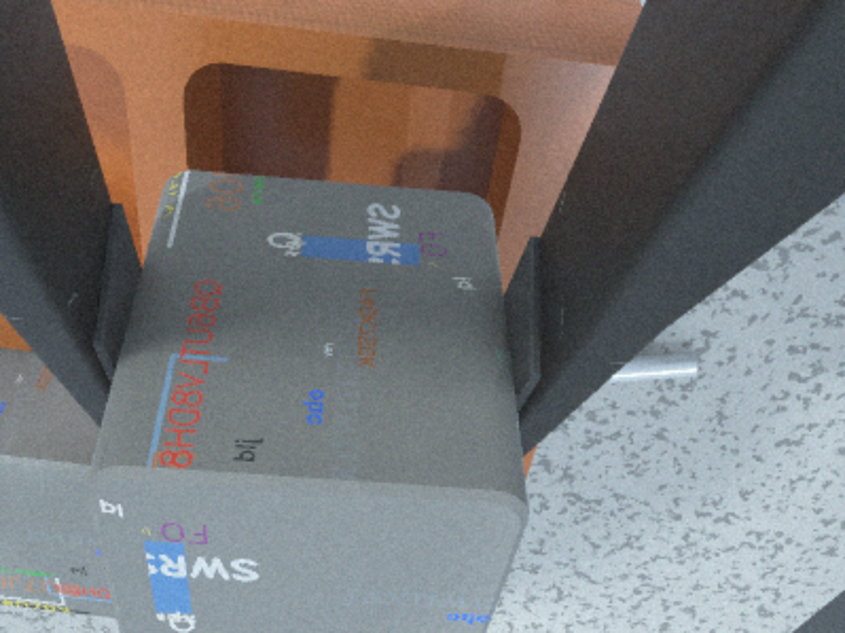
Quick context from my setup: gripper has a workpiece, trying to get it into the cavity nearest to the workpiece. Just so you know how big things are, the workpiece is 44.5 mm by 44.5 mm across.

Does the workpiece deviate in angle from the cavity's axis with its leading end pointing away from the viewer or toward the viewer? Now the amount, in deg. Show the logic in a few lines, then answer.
If it were straight, the workpiece would be seen about 38° from end-on
It's seen about 40° from end-on
Its rear end leans 40 - 38 = 2° away from the viewer, so its leading end points toward the viewer
So: 2° toward
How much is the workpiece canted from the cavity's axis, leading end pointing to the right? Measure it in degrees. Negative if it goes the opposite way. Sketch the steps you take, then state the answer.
Leading end at [322, 310]
50 mm back along its center line: [303, 591]
If it were straight, that would be at [273, 577]
The difference has a component of 32.5 px to the right
At about 8.67 px/mm, that's 32.5 / 8.67 = 3.7 mm
Its rear end leans asin(3.7 / 50) = 4° that way, so its leading end points to the left
So: -4
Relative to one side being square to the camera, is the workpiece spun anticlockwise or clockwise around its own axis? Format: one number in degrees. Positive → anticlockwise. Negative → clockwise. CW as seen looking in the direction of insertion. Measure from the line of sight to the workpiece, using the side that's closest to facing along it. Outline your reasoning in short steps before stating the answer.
Across its leading end, its midline runs from [179, 299] to [463, 320]
Square to the camera, that would run from [179, 299] to [463, 320]
So it's rolled about 0°
So: 0
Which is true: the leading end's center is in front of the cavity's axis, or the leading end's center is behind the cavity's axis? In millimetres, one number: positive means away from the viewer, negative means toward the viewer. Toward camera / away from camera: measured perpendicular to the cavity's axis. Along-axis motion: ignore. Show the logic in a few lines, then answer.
Leading end at [322, 310], cavity at [342, 232]
Gap along the axis ≈ 11.9 mm
Pushed straight in, it lands at [330, 264]
Its miss has a component of 33.2 px away from the viewer
Scale that way ≈ 5.52 px/mm
Offset = 33.2 / 5.52 = 6.0 mm
So: +6.0
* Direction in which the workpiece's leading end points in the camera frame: [0.03, -0.79, 0.62]
